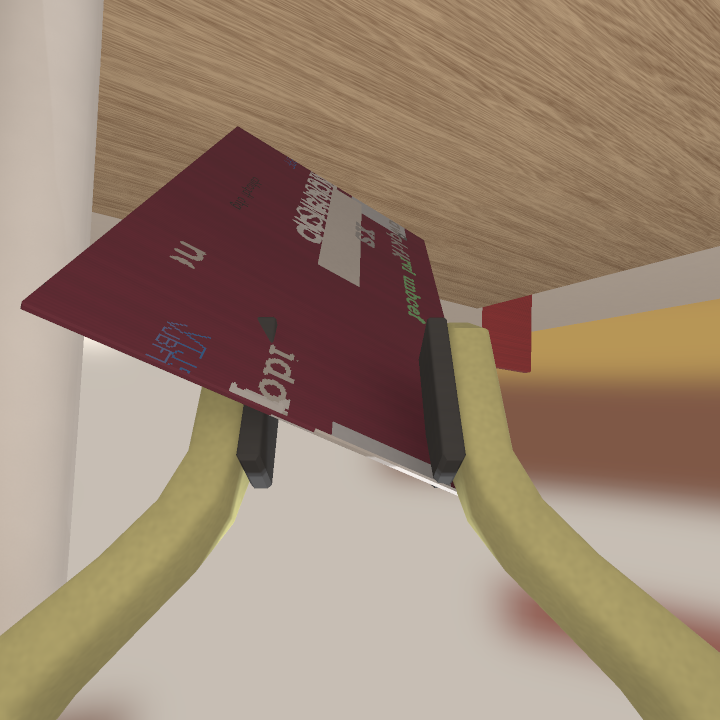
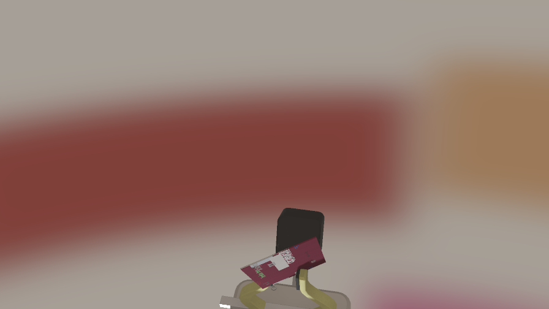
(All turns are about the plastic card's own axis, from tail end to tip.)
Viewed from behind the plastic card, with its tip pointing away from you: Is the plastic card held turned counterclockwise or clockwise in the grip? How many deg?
Clockwise, 30°
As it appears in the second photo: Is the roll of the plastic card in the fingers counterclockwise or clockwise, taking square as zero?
Counterclockwise
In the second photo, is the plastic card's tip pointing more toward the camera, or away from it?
Toward
